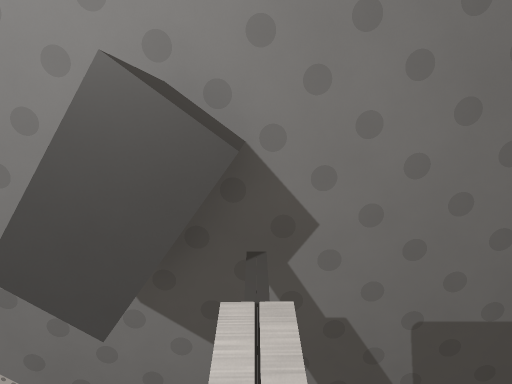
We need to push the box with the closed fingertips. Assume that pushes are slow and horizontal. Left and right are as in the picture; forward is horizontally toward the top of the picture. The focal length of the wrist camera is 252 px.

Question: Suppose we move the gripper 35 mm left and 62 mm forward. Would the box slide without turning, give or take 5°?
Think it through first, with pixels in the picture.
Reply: The push goes from (256, 262) to (196, 168).
In the picture, it goes mostly up.
The center of mass is at (137, 196). Projected to the push's height, it's at (147, 190).
The push's line passes right of the center of mass.
Pushing up, right of the center of mass, turns it counterclockwise.
Answer: No.
